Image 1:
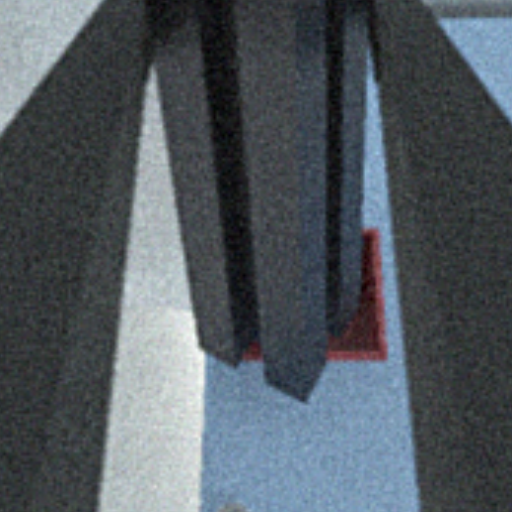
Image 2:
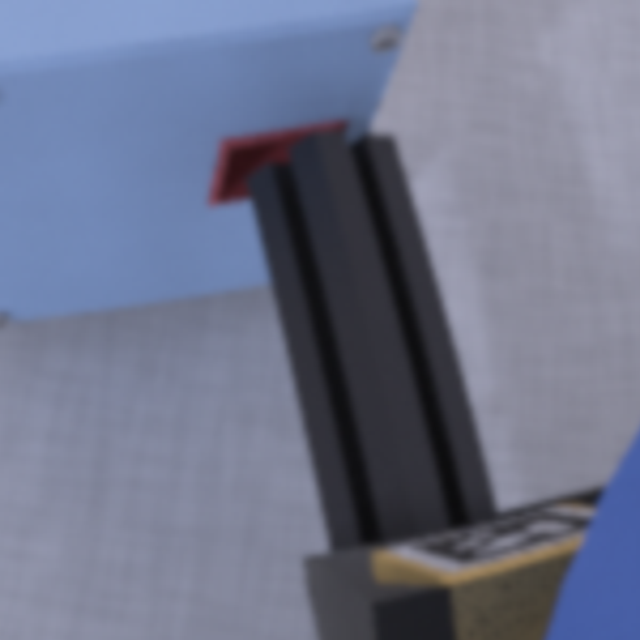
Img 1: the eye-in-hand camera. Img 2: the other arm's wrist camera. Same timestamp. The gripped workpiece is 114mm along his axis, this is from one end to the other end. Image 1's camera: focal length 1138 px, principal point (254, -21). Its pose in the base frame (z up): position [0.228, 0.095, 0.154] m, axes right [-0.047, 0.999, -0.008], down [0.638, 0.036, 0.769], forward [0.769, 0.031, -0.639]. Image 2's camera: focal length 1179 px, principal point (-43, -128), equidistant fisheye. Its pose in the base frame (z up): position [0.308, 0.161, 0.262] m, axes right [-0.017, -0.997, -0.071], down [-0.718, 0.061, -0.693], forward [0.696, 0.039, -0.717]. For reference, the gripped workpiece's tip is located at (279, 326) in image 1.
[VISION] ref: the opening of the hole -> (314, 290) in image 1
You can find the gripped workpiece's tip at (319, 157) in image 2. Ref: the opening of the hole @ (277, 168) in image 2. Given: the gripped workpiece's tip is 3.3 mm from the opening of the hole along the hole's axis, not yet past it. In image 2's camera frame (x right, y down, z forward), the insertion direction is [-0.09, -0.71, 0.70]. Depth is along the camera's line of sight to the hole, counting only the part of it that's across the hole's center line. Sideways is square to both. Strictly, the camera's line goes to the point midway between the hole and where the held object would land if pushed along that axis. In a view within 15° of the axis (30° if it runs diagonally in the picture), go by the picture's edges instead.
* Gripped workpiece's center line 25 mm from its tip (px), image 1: (274, 241)
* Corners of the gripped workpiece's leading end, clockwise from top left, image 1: (256, 256), (359, 304), (305, 404), (197, 349)
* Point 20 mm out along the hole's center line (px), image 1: (316, 236)
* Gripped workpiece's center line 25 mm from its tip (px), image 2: (354, 284)
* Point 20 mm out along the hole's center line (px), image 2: (302, 262)
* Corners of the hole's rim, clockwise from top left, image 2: (229, 148), (341, 129), (320, 186), (216, 203)
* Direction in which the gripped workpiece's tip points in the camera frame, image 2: [-0.12, -0.79, 0.61]
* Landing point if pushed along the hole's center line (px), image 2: (314, 141)
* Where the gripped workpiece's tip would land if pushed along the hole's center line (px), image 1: (280, 334)
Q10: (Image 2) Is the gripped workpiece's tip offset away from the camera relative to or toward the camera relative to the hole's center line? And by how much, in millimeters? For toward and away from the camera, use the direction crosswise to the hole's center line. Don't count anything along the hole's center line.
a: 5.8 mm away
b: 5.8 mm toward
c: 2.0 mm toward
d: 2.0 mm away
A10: b
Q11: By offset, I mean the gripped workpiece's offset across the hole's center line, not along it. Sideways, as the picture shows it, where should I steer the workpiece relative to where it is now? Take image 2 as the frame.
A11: Further left
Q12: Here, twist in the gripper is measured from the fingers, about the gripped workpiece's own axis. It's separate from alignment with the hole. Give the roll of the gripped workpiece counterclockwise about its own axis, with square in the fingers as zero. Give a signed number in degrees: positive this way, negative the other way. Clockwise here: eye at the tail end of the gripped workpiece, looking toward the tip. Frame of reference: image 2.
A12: -28.7
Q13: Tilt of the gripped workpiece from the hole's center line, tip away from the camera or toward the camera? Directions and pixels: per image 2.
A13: Toward
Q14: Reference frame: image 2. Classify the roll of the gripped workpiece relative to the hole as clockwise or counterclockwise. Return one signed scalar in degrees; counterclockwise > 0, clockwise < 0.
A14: -28.5
